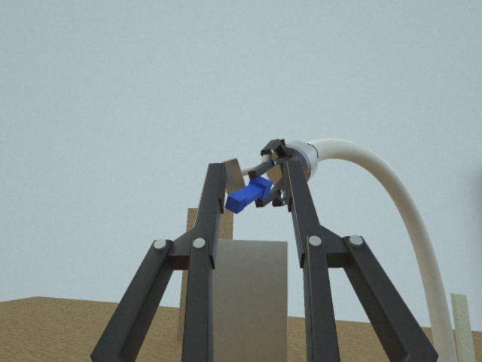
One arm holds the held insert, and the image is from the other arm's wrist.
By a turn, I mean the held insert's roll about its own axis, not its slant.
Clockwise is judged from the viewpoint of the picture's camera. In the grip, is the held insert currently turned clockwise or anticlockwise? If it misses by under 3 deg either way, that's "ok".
Clockwise

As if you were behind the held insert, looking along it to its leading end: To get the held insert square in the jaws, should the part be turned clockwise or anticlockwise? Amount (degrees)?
Clockwise, 32 deg

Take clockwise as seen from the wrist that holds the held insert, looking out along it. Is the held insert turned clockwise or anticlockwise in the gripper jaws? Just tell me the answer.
Anticlockwise

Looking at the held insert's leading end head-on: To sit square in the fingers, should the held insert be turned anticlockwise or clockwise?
Anticlockwise
